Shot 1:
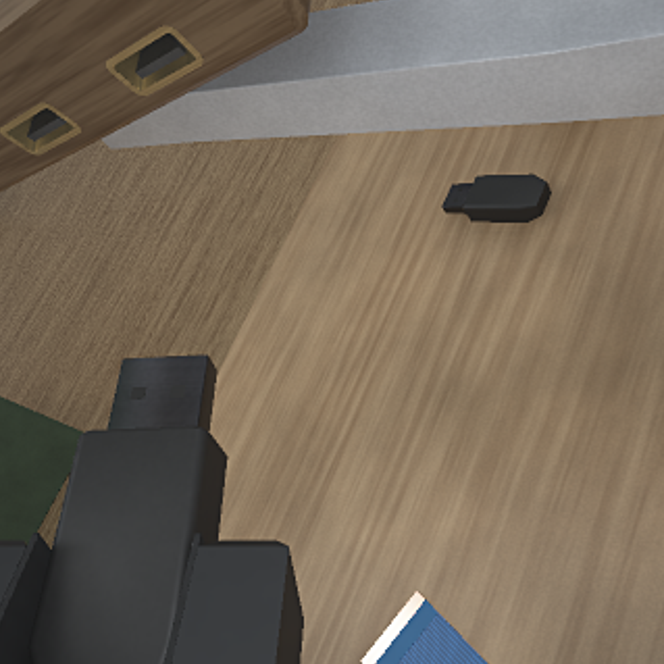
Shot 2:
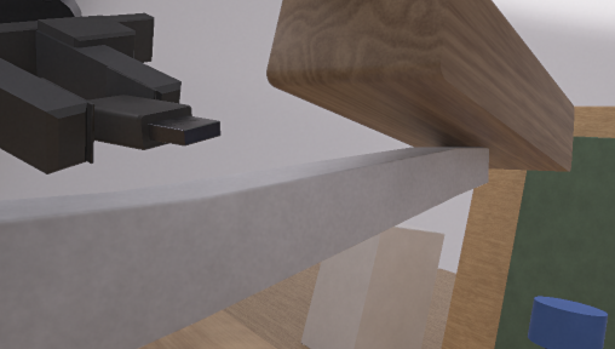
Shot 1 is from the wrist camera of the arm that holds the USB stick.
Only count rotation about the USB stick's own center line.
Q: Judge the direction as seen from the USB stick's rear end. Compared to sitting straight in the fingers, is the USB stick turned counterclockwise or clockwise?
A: Counterclockwise

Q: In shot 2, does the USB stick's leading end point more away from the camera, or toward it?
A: Toward

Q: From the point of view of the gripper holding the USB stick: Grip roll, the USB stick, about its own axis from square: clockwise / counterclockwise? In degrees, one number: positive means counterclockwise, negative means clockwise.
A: 4.2

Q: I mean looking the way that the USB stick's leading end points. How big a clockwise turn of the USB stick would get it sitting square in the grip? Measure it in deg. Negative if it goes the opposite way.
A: 4.2
